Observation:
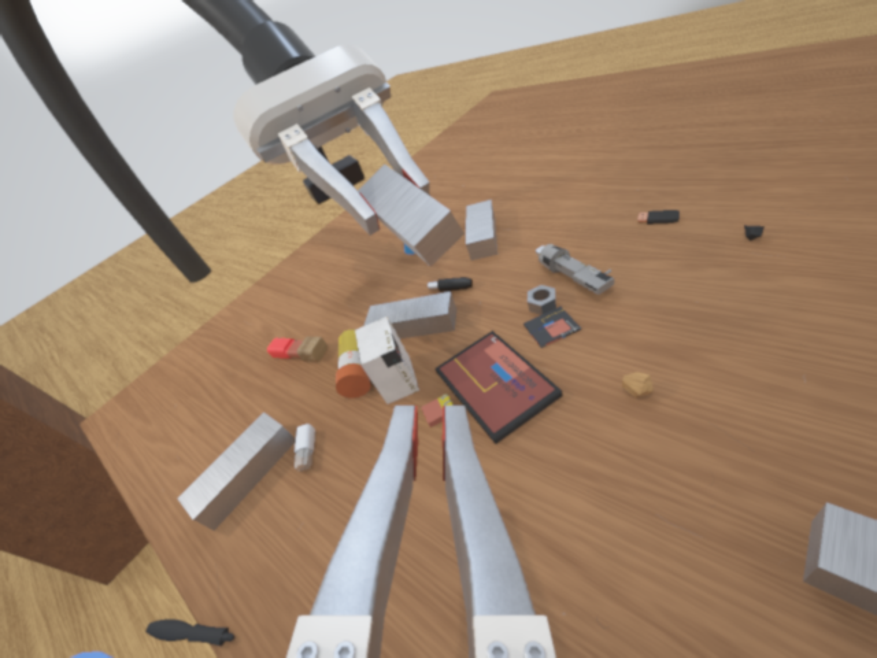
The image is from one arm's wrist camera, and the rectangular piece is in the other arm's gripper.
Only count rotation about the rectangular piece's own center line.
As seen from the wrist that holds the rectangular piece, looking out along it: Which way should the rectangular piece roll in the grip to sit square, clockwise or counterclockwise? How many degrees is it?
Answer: Counterclockwise, 16°
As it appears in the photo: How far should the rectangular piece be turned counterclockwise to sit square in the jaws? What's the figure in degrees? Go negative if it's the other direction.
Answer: -16
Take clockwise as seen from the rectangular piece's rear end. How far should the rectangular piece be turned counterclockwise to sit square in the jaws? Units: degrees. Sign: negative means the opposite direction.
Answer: 16
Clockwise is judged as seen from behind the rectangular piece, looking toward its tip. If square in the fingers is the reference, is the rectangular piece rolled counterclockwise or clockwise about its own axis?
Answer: Clockwise
